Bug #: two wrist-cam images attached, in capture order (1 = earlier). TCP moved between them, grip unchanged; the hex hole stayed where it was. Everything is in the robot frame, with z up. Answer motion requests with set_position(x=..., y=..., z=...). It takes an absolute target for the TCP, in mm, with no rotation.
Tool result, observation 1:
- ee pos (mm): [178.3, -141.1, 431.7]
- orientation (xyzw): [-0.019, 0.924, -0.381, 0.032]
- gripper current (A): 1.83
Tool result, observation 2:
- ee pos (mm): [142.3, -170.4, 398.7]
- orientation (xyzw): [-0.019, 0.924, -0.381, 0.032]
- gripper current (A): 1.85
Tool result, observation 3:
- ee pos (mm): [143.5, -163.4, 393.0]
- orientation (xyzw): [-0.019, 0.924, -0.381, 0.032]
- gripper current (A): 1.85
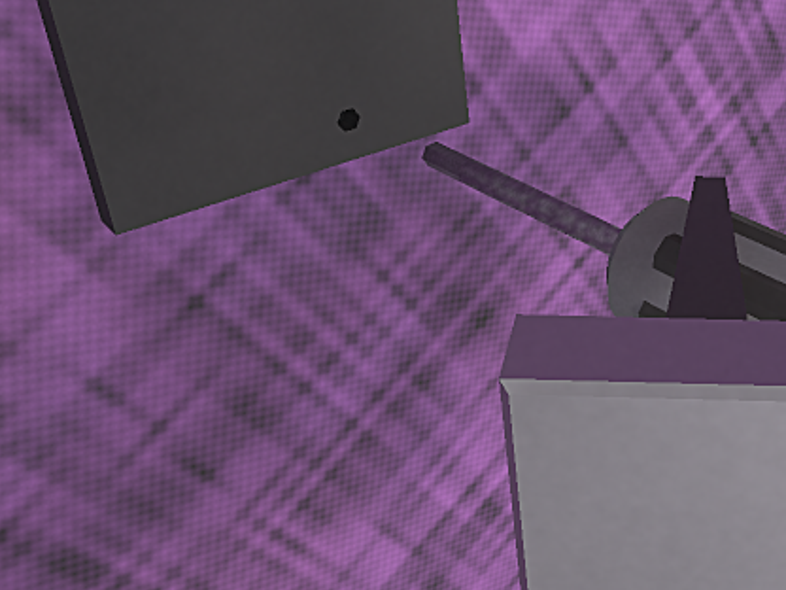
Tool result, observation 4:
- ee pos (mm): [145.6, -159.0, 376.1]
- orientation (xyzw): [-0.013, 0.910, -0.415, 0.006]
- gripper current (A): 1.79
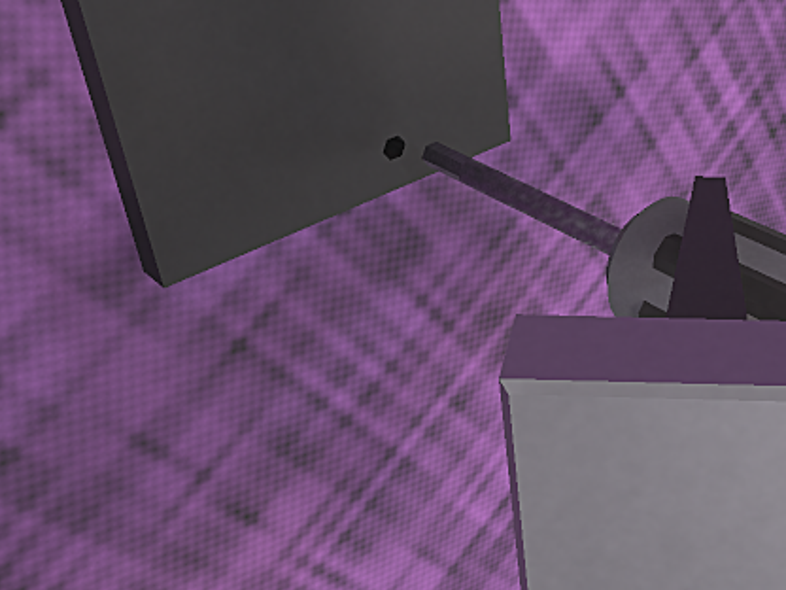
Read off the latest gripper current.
1.79 A

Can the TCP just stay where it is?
set_position(x=145.6, y=-159.0, z=376.1)

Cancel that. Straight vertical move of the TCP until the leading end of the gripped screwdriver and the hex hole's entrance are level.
set_position(x=145.6, y=-159.0, z=366.8)
